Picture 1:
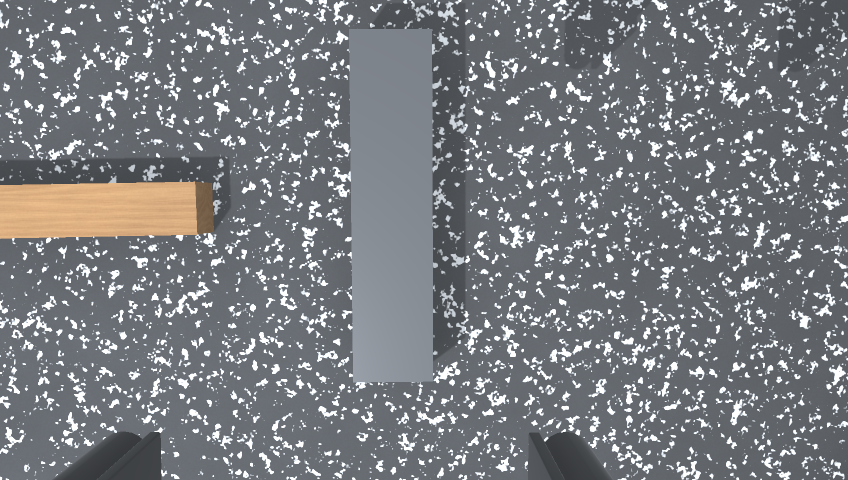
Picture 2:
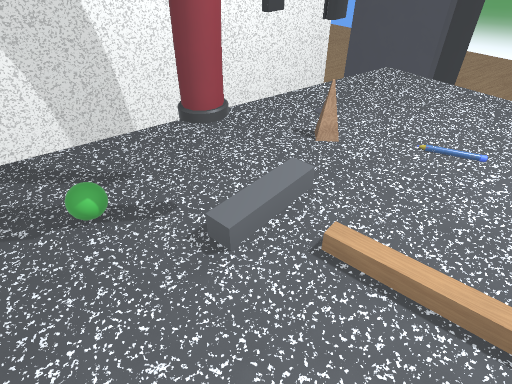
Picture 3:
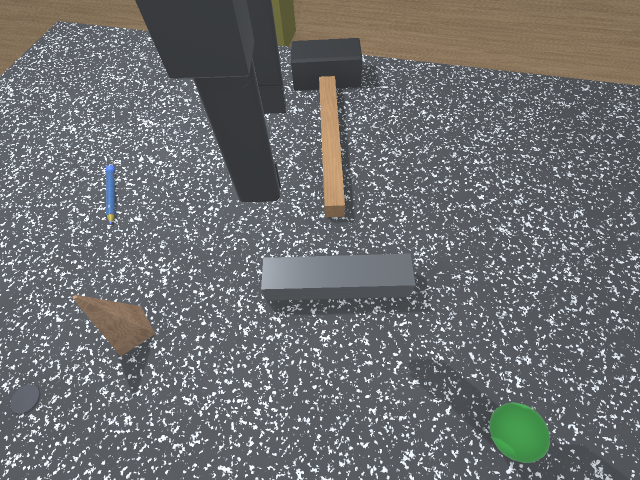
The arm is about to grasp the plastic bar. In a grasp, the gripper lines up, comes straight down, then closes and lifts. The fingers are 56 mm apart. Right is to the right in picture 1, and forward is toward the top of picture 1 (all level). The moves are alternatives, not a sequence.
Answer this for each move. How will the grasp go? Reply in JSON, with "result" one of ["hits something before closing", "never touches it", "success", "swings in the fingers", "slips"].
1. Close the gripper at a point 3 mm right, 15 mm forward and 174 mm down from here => {"result": "success"}
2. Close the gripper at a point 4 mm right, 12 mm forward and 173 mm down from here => {"result": "success"}
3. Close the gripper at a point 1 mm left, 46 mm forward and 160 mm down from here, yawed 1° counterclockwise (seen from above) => {"result": "never touches it"}
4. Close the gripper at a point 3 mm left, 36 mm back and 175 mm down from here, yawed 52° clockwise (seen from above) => {"result": "hits something before closing"}
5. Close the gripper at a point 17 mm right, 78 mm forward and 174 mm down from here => {"result": "hits something before closing"}
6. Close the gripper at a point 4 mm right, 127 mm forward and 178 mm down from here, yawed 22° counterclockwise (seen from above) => {"result": "slips"}
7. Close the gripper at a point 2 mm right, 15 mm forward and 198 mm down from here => {"result": "hits something before closing"}
